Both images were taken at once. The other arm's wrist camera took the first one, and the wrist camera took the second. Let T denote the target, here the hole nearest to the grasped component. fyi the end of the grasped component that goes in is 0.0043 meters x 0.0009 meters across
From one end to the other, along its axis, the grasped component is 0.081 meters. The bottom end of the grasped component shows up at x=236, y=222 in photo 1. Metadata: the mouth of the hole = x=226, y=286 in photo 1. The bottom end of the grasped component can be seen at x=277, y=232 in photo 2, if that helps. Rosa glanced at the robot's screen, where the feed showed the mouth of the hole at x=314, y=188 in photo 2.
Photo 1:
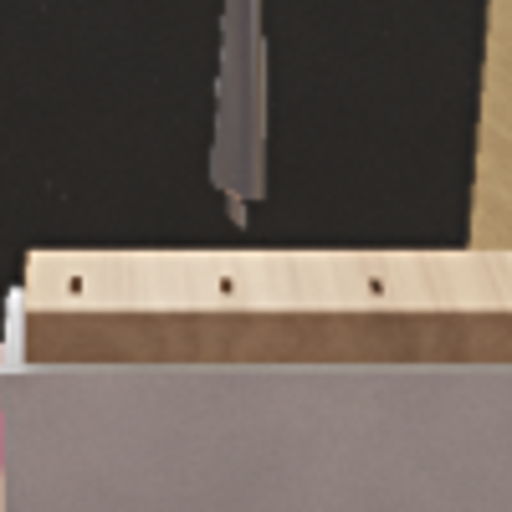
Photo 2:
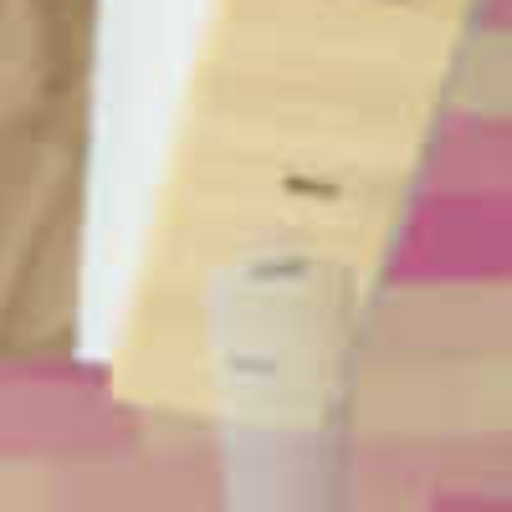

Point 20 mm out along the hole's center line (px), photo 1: x=230, y=146
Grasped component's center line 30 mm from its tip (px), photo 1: x=243, y=7
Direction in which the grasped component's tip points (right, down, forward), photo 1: [-0.02, 0.91, 0.41]
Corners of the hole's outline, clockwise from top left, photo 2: x=286, y=175, x=346, y=185, x=341, y=200, x=281, y=190
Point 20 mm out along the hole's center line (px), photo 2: x=324, y=366
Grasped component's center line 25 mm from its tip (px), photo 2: x=286, y=477
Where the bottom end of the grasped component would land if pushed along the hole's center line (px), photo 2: x=275, y=168
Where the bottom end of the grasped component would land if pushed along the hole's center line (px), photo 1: x=235, y=274
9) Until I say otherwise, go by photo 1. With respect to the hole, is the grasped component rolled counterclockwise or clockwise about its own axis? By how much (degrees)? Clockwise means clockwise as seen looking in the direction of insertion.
Unclear from this view: somewhere between 1 degree counterclockwise and 29 degrees counterclockwise. I'd look again from closer, or from another side.
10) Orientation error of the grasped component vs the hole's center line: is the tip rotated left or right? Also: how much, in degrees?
0 degrees
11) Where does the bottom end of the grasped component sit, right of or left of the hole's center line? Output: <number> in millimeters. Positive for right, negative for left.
+1.1
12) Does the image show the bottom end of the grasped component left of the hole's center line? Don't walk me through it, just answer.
No
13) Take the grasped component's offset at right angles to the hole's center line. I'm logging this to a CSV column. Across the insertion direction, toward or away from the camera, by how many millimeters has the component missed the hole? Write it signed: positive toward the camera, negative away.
-3.6
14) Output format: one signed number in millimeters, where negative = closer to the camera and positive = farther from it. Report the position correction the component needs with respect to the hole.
-3.6
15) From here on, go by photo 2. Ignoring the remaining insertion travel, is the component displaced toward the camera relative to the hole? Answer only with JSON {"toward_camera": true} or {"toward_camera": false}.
{"toward_camera": true}
